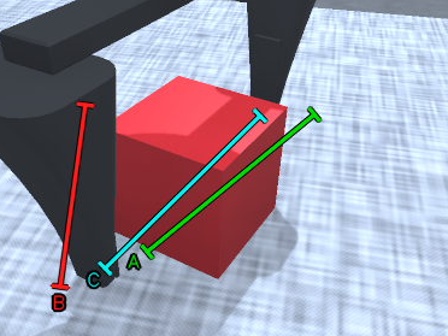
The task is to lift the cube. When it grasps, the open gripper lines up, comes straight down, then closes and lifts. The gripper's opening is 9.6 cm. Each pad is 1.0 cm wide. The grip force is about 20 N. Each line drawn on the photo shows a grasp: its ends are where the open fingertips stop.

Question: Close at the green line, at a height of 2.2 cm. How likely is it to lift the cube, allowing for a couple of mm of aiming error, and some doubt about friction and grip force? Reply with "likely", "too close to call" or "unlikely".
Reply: likely
